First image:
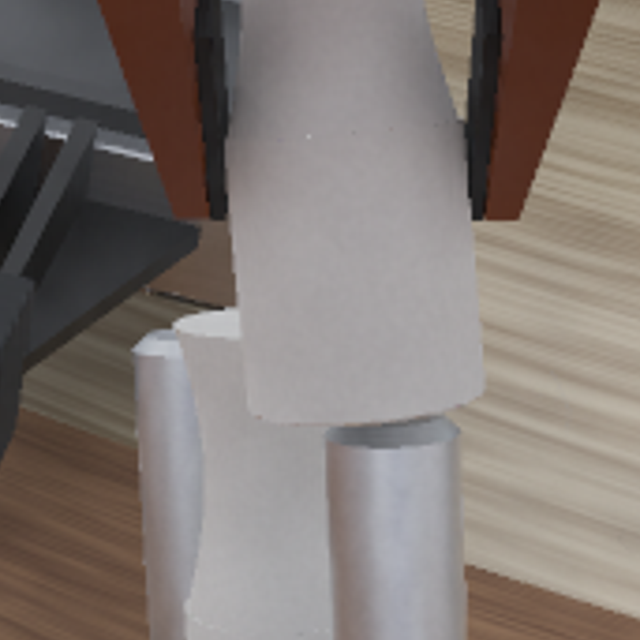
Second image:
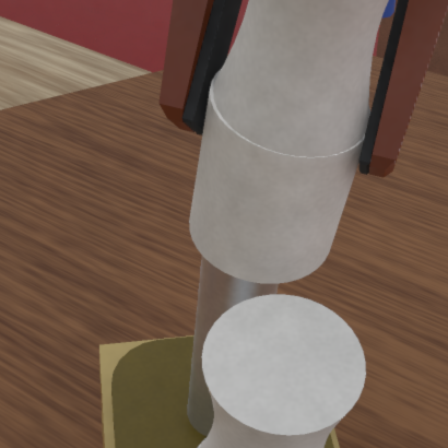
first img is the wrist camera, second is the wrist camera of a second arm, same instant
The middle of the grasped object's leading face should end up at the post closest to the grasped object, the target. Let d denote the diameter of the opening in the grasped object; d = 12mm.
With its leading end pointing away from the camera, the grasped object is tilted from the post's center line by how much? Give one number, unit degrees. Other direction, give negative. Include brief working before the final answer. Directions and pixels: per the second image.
If it were straight, the grasped object would be seen about 45° from end-on
It's seen about 44° from end-on
Its back end leans 45 - 44 = 1° toward the camera, so its leading end points away from the camera
So: 1
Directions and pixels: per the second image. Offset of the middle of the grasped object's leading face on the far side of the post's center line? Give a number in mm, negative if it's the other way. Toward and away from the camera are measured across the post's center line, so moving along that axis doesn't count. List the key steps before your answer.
The second image: leading end at (261, 229), post at (246, 233)
The first image: leading end at (366, 400), post at (392, 415)
Let g be the gap along the axis, d the offset away from the second image's camera, and s the offset to the right in the second image
s ≈ 2.1 mm
In the second image it looks 0.7 mm out along the axis: 0.7 g + 0.72 d - 0.01 s = 0.7
In the first image it looks 1.3 mm out along the axis: 0.98 g - 0.21 d - 0.04 s = 1.3
Solving: g = 1.3 mm, d = -0.3 mm
So: -0.3
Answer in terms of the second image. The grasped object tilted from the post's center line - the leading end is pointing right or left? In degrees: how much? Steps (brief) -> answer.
Leading end at (261, 229)
30 mm back along its center line: (304, 56)
If it were straight, that would be at (290, 52)
The difference has a component of 14.1 px right
At about 8.6 px/mm, that's 14.1 / 8.6 = 1.6 mm
Its back end leans asin(1.6 / 30) = 3° that way, so its leading end points left
So: left, 3°
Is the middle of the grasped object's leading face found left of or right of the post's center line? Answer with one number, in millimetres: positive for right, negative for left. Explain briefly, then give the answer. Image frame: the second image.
Leading end at (261, 229), post at (246, 233)
Gap along the axis ≈ 1.4 mm
Pushed straight on, it lands at (260, 236)
Its miss has a component of 14.9 px right
Scale that way ≈ 7.1 px/mm
Offset = 14.9 / 7.1 = 2.1 mm
So: 2.1
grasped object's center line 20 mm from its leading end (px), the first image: (346, 165)
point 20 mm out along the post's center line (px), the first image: (385, 180)
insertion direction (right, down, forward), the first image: [0.03, 1.00, 0.06]
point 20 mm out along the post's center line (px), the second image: (261, 123)
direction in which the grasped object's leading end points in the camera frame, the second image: [-0.27, 0.71, 0.65]
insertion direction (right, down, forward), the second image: [-0.22, 0.72, 0.65]
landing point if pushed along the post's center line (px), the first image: (367, 416)
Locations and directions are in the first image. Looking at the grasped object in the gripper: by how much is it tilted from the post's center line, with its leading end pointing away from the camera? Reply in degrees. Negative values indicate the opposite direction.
0
